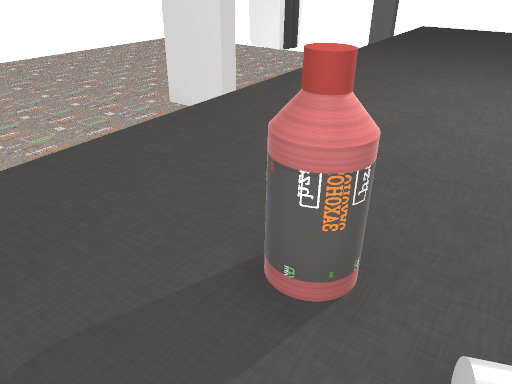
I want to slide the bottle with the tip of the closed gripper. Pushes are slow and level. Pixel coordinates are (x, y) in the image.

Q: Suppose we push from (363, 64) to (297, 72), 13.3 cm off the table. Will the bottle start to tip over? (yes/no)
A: yes
